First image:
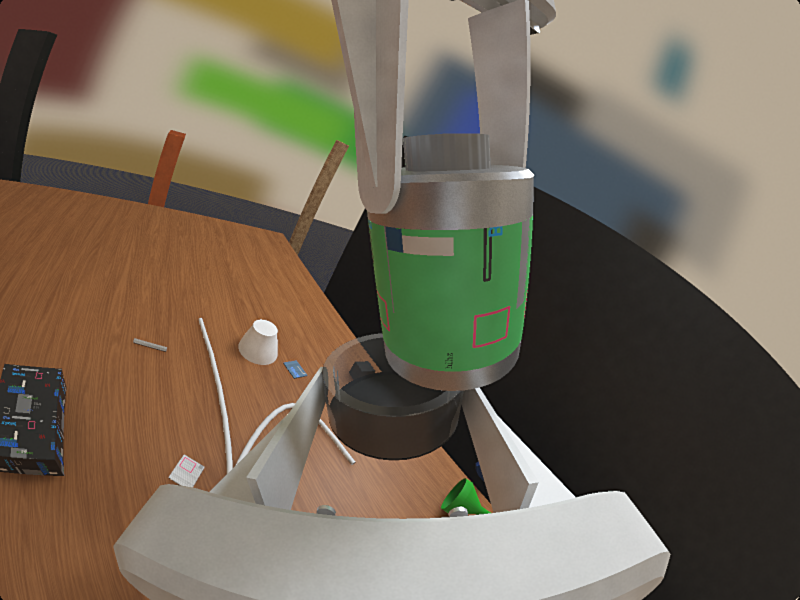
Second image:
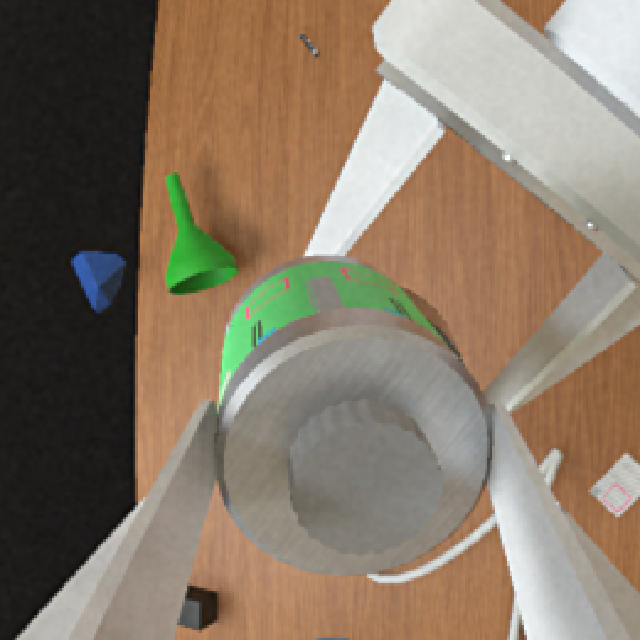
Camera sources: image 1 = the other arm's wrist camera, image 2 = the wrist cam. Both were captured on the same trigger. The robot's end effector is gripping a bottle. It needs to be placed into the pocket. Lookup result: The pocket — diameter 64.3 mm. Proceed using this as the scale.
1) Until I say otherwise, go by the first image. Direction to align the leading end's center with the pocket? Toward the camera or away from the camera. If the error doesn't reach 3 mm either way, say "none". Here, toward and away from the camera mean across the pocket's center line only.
away
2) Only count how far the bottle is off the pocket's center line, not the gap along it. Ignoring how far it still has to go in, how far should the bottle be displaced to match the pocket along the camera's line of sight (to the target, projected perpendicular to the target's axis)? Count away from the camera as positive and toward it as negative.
+11.6 mm
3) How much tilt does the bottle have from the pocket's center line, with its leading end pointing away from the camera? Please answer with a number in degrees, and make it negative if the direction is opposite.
5
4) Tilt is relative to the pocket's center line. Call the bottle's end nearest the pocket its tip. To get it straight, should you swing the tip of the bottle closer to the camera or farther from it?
closer
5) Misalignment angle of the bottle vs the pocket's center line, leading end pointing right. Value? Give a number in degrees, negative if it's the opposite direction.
6
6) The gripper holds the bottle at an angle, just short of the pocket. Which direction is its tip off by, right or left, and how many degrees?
Right, 6 degrees
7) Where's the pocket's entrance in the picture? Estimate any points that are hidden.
(394, 366)
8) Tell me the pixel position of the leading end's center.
(452, 347)
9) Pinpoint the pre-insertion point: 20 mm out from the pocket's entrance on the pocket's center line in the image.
(394, 333)
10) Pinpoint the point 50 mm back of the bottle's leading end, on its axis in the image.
(451, 241)
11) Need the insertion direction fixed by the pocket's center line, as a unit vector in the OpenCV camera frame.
[-0.02, 0.93, 0.38]
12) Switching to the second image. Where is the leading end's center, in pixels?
(323, 350)
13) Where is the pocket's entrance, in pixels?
(363, 406)
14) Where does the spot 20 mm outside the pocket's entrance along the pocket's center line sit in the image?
(363, 430)
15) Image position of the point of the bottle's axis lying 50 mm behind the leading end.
(343, 413)
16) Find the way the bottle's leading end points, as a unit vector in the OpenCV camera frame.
[-0.15, -0.18, 0.97]
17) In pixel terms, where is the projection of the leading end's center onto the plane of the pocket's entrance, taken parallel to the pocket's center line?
(325, 331)
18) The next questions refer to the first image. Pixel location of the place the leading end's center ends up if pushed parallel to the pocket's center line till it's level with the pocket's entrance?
(447, 383)
